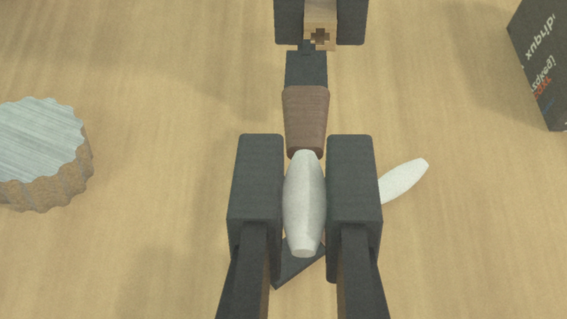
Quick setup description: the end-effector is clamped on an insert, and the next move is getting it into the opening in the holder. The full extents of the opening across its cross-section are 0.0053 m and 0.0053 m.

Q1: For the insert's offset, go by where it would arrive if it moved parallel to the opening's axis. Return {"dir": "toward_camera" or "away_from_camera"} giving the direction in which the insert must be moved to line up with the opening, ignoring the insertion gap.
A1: {"dir": "away_from_camera"}
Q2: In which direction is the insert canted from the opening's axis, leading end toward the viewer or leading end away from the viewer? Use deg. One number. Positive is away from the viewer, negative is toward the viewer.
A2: +2
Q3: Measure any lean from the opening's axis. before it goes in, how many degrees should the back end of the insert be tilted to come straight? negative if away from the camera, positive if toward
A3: -2°
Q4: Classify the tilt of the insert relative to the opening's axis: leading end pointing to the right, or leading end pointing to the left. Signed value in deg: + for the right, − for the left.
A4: -1
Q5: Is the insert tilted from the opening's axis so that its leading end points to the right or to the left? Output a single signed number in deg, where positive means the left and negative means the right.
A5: +1
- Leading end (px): (306, 46)
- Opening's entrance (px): (319, 37)
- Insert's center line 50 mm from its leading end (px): (304, 162)
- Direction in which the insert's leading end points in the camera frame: [0.06, -0.66, 0.74]
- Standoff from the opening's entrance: 7 mm
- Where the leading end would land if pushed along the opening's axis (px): (306, 34)
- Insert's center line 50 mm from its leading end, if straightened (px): (301, 170)
